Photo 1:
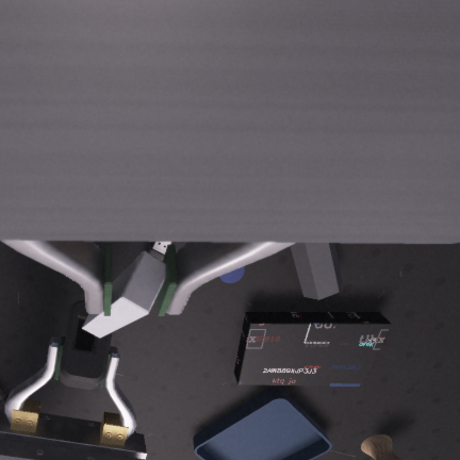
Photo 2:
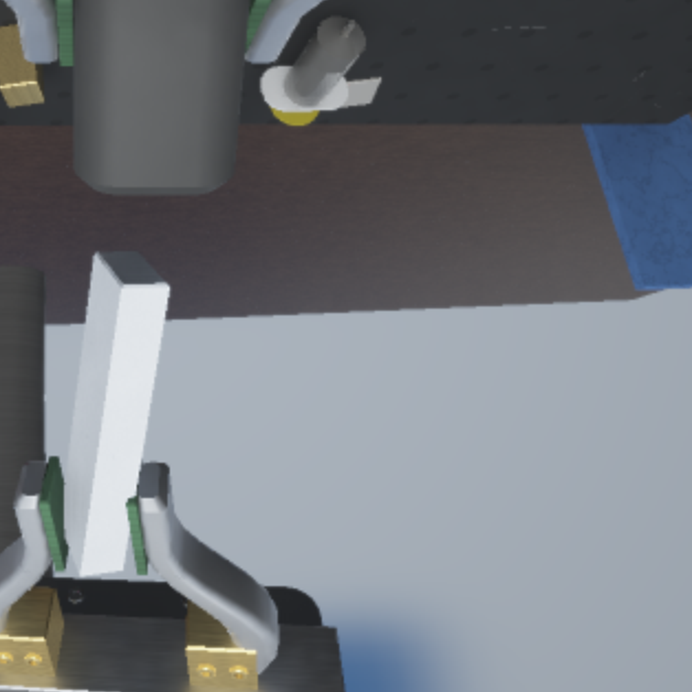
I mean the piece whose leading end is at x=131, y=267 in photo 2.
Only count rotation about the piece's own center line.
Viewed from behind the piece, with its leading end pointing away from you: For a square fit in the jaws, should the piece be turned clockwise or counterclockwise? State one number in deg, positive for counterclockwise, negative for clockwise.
+27
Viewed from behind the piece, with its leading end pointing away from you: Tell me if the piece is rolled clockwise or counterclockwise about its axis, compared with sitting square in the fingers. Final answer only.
Clockwise
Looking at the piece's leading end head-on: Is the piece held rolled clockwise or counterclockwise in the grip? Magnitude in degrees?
Counterclockwise, 27°
